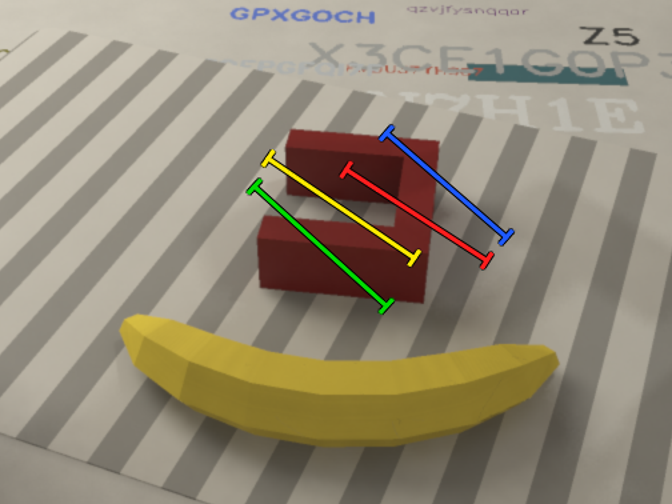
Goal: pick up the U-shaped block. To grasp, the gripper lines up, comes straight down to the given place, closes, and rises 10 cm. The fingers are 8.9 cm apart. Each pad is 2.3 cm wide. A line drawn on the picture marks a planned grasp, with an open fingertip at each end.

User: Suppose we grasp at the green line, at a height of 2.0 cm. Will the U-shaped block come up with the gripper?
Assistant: Yes
